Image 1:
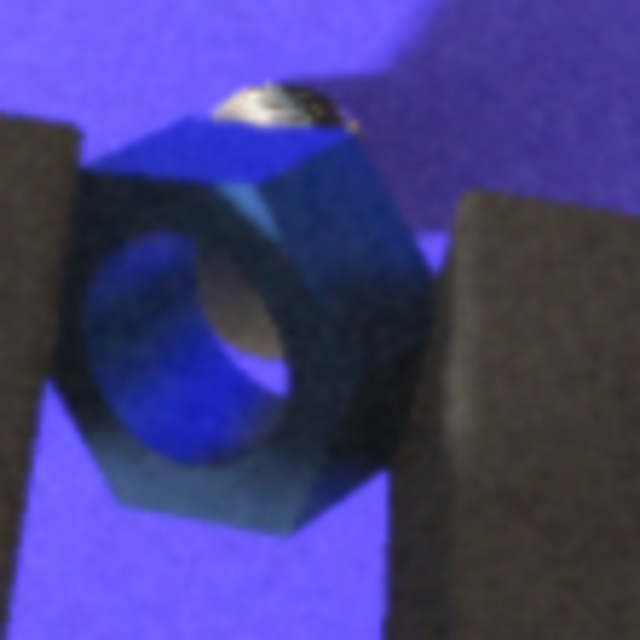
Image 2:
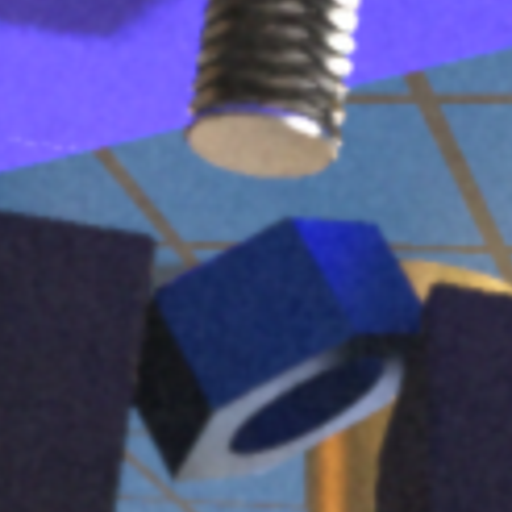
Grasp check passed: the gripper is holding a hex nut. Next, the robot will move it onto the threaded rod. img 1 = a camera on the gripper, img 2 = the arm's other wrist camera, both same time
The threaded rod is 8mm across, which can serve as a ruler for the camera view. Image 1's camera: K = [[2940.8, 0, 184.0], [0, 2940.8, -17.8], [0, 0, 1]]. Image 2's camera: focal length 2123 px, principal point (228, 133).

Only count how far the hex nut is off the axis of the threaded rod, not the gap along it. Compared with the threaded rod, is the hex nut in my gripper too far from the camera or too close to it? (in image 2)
It's too far from the camera.

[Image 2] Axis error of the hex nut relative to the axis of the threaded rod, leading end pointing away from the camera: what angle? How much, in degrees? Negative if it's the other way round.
5

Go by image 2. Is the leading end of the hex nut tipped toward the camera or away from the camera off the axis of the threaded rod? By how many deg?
away, 5 degrees

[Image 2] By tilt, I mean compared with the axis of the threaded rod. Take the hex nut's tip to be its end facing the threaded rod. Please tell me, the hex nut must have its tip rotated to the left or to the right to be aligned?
To the right.

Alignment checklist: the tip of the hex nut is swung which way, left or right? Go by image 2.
left
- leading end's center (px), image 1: (290, 289)
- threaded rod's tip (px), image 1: (283, 276)
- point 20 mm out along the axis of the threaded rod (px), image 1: (294, 513)
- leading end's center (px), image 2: (243, 291)
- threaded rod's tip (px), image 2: (260, 147)
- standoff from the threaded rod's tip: 7 mm
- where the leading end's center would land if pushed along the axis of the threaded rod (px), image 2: (260, 166)
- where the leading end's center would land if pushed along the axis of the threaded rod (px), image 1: (286, 221)
